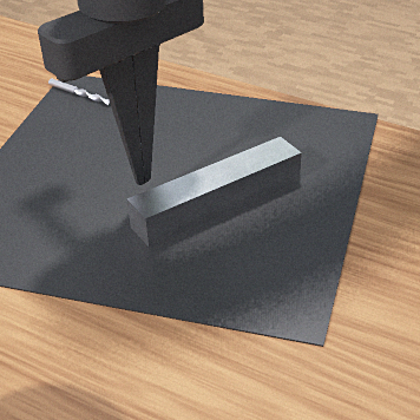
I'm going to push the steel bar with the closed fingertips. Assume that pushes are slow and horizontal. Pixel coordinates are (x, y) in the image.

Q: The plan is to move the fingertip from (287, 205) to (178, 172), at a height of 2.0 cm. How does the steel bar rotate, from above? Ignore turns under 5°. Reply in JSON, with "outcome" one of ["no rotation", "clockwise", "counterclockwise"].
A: {"outcome": "counterclockwise"}
